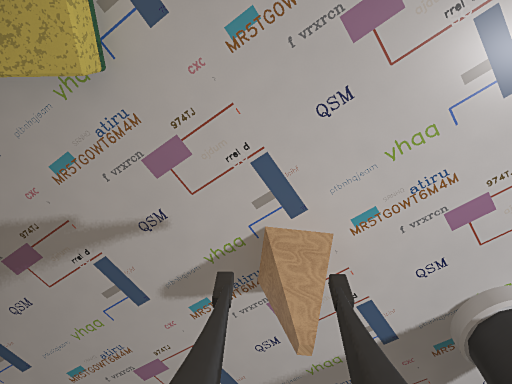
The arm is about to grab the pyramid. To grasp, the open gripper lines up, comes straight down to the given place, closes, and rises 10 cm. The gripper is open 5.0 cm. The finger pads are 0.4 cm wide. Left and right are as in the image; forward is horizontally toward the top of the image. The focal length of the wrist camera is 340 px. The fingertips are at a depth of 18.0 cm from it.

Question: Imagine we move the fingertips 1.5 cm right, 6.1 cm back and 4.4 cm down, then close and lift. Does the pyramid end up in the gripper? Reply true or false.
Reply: true

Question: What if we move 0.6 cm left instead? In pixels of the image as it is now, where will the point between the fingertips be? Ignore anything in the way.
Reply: [270, 277]

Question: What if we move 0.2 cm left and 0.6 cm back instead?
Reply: [276, 286]

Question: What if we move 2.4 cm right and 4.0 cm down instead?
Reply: [317, 237]

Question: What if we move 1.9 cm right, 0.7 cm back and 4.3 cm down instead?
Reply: [307, 243]
